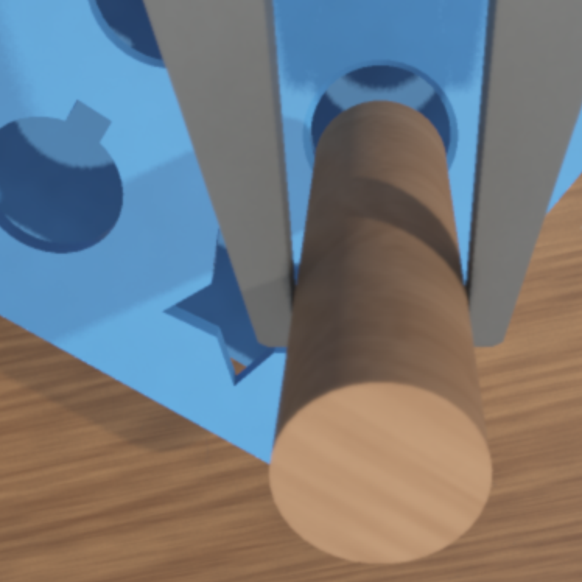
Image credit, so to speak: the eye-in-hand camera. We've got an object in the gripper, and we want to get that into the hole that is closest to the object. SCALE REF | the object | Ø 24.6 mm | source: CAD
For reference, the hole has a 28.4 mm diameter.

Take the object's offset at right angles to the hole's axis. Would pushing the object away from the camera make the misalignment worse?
No
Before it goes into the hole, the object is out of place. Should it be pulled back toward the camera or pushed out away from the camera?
Pushed out
